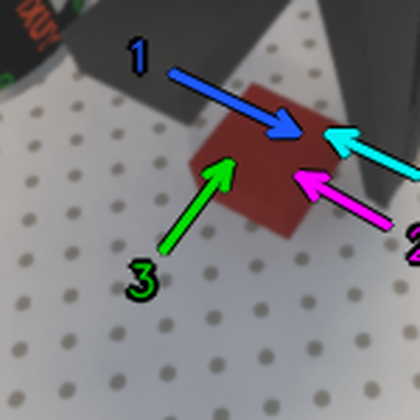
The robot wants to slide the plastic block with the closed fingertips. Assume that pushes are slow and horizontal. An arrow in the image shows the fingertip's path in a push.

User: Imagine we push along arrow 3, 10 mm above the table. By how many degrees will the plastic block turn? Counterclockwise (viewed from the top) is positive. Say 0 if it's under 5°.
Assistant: -23
